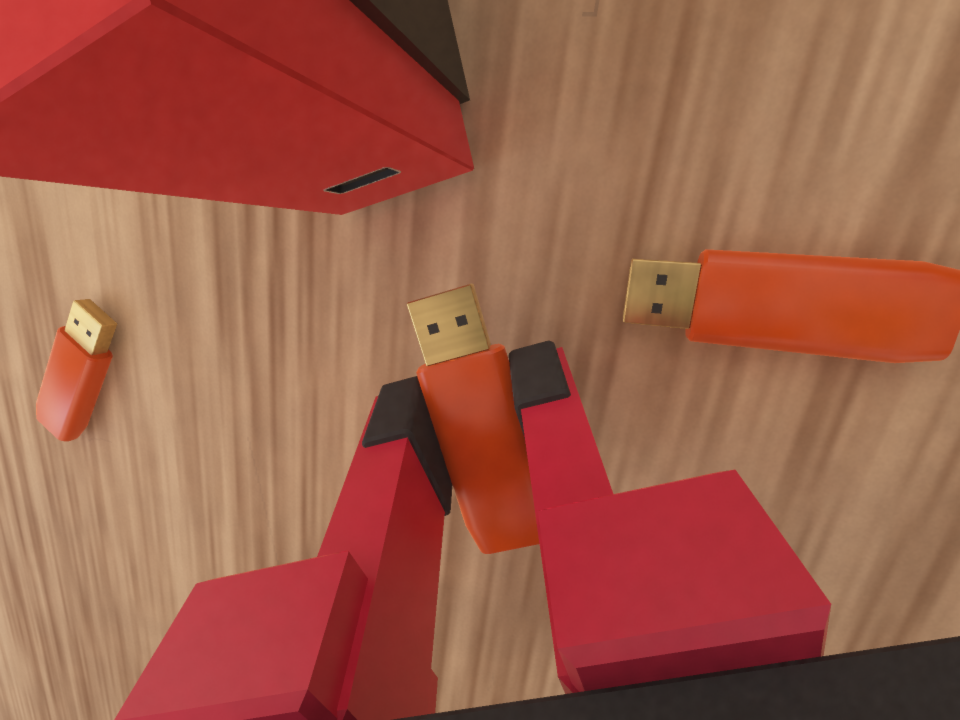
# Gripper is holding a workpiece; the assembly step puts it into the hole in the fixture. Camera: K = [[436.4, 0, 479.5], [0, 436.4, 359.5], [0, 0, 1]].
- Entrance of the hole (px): (362, 181)
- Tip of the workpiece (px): (440, 292)
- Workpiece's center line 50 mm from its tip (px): (514, 537)
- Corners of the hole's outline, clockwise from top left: (323, 190), (385, 167), (400, 172), (341, 193)
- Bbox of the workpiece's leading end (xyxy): [405, 283, 473, 302]
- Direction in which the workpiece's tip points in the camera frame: [-0.28, -0.95, -0.16]
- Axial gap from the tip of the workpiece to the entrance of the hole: 2.2 cm
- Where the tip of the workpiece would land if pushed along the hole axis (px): (407, 164)
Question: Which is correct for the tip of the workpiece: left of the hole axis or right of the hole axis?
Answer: Right
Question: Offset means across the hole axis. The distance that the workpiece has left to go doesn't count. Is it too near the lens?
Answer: Yes
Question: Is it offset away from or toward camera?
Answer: Toward
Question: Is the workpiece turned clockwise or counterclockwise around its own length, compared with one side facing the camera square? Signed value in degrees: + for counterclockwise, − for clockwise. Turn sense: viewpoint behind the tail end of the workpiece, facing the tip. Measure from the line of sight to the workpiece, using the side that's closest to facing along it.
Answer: 11
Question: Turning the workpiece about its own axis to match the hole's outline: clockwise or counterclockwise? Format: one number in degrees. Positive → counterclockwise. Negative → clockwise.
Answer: 12
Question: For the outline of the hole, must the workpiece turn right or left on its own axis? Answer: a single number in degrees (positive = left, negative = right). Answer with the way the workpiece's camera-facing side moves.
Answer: 12
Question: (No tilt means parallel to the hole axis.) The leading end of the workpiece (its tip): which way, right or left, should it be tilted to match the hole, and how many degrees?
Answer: Right, 3°
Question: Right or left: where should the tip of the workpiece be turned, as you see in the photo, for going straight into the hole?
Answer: right
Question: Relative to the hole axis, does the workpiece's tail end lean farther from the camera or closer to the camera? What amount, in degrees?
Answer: Closer, 1°
